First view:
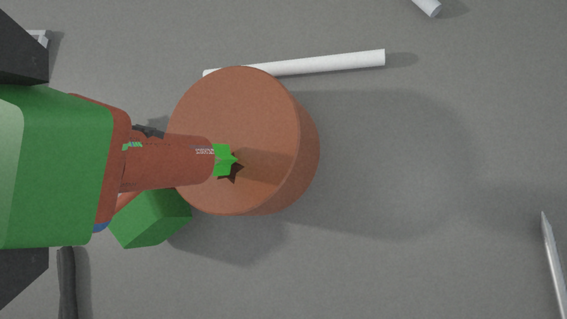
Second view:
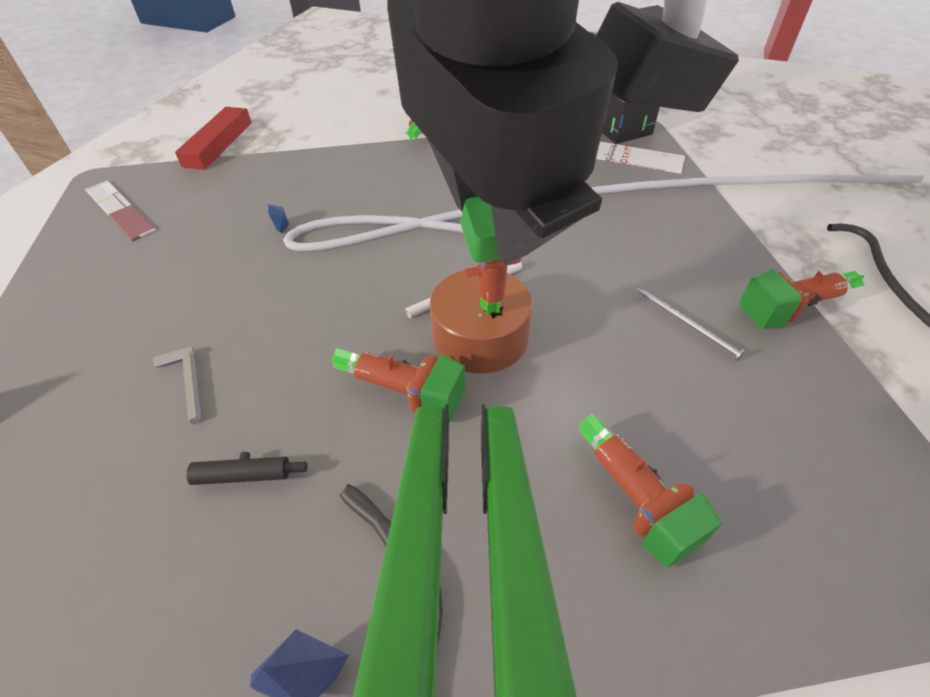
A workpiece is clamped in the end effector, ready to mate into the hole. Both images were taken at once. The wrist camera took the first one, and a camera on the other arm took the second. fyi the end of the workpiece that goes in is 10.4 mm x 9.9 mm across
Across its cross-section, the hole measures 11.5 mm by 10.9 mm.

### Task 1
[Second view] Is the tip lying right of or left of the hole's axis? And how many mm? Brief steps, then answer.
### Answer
Tip at x=490, y=307, hole at x=495, y=311
Gap along the axis ≈ 1.0 mm
Pushed straight in, it lands at x=490, y=308
Its miss has a component of 4.9 px left
Scale that way ≈ 1.93 px/mm
Offset = 4.9 / 1.93 = 2.5 mm
Answer: 2.5 mm left
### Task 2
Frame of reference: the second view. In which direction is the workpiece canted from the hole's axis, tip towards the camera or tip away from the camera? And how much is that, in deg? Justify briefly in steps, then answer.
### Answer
If it were straight, the workpiece would be seen about 45° from end-on
It's seen about 35° from end-on
Its tail end leans 45 - 35 = 10° towards the camera, so its tip points away from the camera
Answer: 10° away
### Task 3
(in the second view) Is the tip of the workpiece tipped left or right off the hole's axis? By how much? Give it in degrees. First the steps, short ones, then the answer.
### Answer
Tip at x=490, y=307
50 mm back along its center line: x=494, y=242
If it were straight, that would be at x=493, y=227
The difference has a component of 1.8 px right
At about 2.27 px/mm, that's 1.8 / 2.27 = 0.8 mm
Its tail end leans asin(0.8 / 50) = 1° that way, so its tip points left
Answer: 1° left
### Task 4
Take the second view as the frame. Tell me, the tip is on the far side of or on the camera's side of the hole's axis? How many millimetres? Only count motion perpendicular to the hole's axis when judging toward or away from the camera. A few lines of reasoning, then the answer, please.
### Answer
The second view: tip at x=490, y=307, hole at x=495, y=311
The first view: tip at x=225, y=159, hole at x=229, y=168
Let g be the gap along the axis, d the offset away from the second view's camera, and s the offset to the right in the second view
s ≈ -2.5 mm
In the second view it looks 1.9 mm out along the axis: 0.71 g + 0.71 d = 1.9
In the first view it looks -2.5 mm across the axis (down is positive): -0.93 d + 0.37 s = -2.5
Solving: g = 1.0 mm, d = 1.7 mm
Answer: 1.7 mm to the far side
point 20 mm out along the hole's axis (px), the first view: x=195, y=159
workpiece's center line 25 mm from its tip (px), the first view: x=172, y=160
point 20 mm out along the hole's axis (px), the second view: x=496, y=282
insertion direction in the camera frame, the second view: [0.02, 0.65, 0.76]
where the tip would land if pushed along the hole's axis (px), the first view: x=226, y=160
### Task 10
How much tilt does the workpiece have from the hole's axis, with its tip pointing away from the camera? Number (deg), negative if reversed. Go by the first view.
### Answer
-3
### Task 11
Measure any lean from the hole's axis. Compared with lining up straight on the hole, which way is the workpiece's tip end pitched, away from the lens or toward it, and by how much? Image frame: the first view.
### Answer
Toward the lens, 3°
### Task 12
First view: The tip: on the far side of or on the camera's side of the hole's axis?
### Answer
far side
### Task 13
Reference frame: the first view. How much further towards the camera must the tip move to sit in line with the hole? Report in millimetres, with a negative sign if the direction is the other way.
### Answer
1.7
